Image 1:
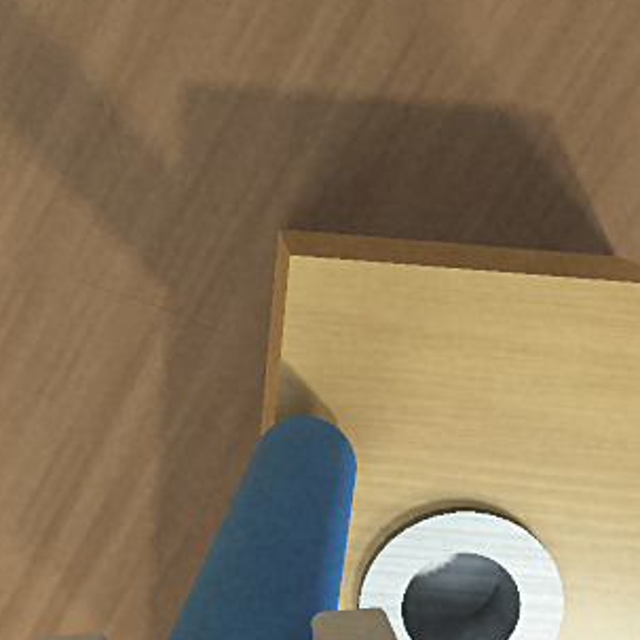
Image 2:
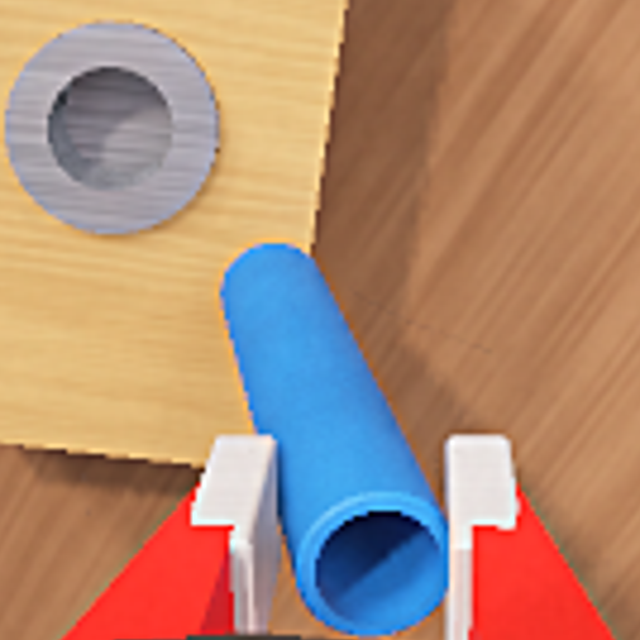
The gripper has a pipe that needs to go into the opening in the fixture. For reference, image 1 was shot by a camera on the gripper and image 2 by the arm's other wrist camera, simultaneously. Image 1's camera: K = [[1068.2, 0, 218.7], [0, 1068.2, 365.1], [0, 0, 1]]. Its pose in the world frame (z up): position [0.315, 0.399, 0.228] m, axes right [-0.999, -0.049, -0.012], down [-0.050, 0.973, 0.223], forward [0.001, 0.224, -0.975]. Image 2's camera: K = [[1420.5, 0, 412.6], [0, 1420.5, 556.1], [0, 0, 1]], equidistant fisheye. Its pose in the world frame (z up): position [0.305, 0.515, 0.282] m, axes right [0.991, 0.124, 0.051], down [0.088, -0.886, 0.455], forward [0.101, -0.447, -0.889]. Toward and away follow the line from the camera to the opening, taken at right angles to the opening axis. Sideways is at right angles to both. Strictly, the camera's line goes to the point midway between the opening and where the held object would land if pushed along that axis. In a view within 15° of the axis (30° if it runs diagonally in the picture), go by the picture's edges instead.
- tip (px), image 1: (304, 465)
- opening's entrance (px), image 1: (461, 608)
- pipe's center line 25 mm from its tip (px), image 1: (288, 522)
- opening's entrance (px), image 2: (109, 129)
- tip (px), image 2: (272, 292)
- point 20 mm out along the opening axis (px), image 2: (88, 154)
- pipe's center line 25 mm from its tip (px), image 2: (292, 345)
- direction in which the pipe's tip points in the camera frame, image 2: [-0.20, -0.46, 0.86]
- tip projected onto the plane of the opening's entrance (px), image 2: (272, 290)
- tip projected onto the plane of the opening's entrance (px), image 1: (303, 463)
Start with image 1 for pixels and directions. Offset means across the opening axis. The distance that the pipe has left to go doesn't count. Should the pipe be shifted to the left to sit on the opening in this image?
No
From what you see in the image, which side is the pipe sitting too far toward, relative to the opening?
The left
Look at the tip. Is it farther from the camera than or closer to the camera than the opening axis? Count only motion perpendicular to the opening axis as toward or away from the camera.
closer
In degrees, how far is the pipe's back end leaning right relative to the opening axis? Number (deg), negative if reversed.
-8
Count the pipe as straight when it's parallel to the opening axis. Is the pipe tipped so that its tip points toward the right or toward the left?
Its tip points toward the right.
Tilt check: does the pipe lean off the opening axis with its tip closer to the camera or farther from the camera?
farther
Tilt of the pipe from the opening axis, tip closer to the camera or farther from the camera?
farther
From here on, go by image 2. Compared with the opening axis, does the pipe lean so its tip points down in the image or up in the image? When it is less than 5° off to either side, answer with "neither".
neither
